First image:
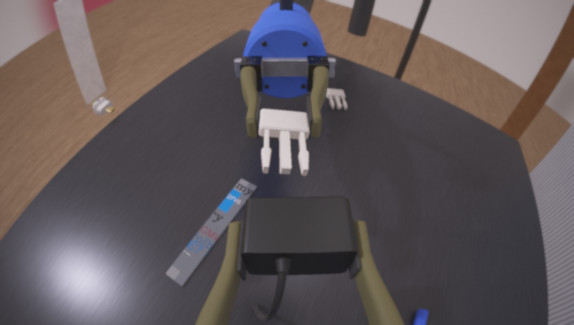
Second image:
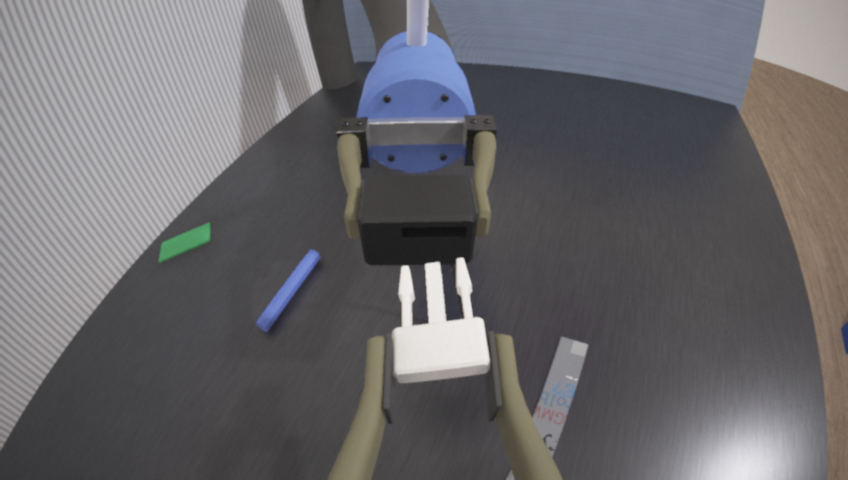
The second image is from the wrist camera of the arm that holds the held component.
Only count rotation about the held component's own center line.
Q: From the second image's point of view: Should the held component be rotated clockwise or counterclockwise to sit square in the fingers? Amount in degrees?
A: clockwise, 9°
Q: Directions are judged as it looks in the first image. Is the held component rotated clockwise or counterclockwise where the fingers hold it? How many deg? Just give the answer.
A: clockwise, 9°
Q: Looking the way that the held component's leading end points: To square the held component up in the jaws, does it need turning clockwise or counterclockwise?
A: clockwise
